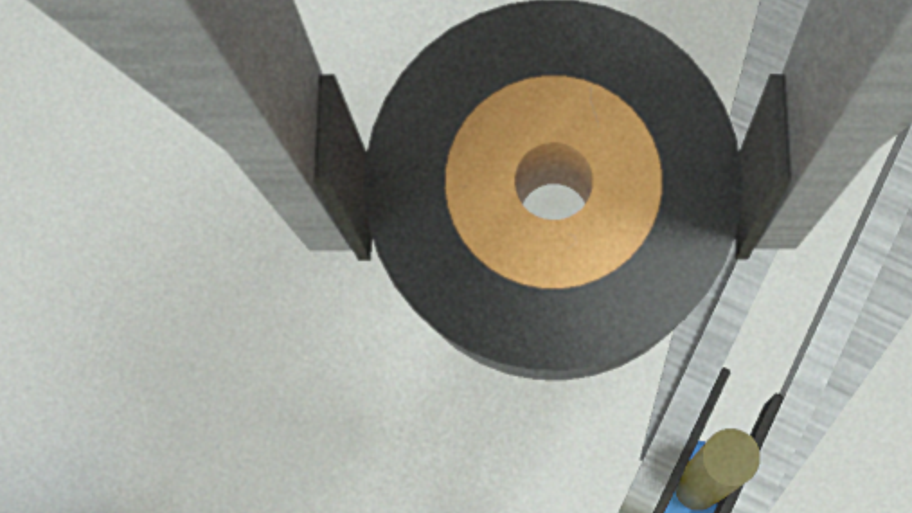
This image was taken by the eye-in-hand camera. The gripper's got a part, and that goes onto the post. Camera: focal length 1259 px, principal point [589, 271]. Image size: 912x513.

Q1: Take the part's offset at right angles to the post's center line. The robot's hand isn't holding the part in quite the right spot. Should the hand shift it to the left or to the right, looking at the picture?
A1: It should shift it to the right.
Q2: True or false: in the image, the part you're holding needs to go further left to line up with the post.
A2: False
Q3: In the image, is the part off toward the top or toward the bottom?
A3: Top
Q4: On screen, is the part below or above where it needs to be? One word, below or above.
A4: above
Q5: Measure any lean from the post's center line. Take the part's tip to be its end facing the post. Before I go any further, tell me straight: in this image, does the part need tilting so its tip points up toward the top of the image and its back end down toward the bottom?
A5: No
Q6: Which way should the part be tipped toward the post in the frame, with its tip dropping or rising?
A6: dropping
